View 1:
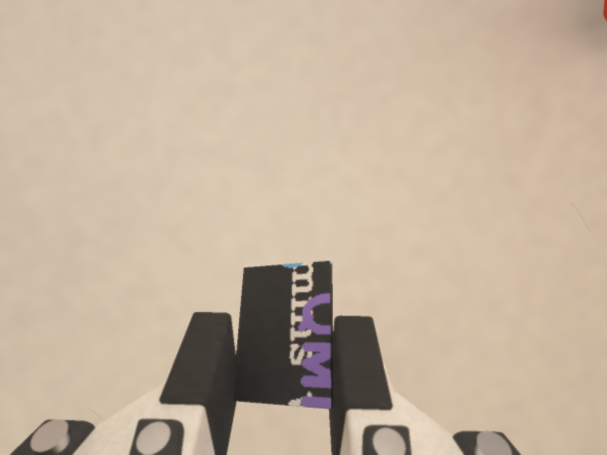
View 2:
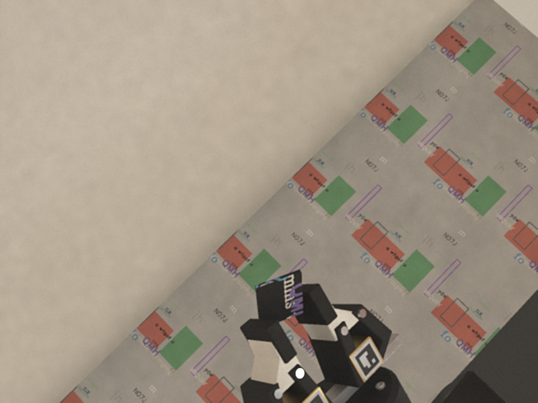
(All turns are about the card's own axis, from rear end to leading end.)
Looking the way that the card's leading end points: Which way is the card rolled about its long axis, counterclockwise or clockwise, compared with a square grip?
counterclockwise
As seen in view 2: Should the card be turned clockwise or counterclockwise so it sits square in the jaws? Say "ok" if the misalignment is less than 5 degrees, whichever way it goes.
counterclockwise
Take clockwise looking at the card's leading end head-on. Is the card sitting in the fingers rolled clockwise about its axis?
yes
